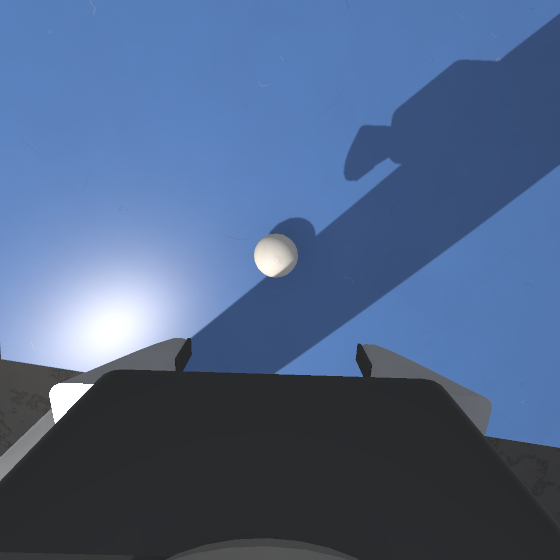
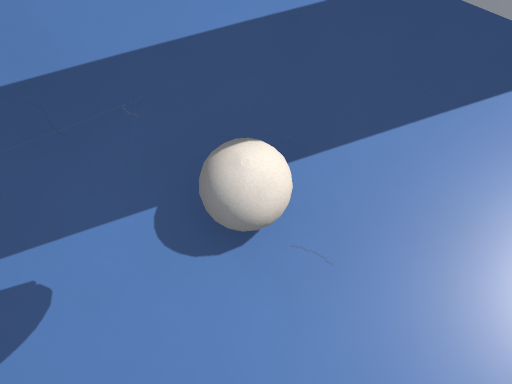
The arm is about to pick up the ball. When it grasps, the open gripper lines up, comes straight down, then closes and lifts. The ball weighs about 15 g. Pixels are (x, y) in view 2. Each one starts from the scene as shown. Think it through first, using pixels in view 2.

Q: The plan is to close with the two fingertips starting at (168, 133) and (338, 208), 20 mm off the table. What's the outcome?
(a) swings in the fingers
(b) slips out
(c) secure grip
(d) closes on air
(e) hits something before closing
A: Way in: clear.
The fingers overlap it by 16 mm from their tips.
Width at the pads: 34 mm
Once gripped, the pads press on it about 15° from head-on.
Weight: about 15 g
Center of mass: (245, 184), 6 mm horizontally from the middle of where it's gripped
The pads can hold that.
Answer: c

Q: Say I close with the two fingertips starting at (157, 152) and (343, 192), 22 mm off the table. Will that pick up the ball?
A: Way in: clear.
The fingers overlap it by 15 mm from their tips.
Width at the pads: 34 mm
Once gripped, the pads press on it about 10° from head-on.
Weight: about 15 g
Center of mass: (245, 184), 4 mm horizontally from the middle of where it's gripped
The pads can hold that.
Answer: Yes.

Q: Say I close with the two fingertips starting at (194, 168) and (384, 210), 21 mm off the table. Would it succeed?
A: Way in: clear.
The fingers overlap it by 15 mm from their tips.
Width at the pads: 35 mm
Once gripped, the pads press on it about 10° from head-on.
Weight: about 15 g
Center of mass: (245, 184), 0 mm horizontally from the middle of where it's gripped
The pads can hold that.
Answer: Yes
